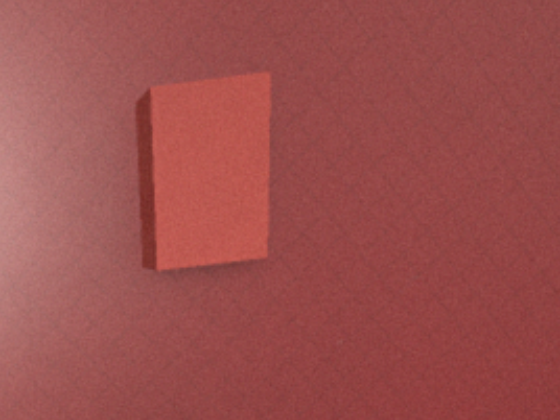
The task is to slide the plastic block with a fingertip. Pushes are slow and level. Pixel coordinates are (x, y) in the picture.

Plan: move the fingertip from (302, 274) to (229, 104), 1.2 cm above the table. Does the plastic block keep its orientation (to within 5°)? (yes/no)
no
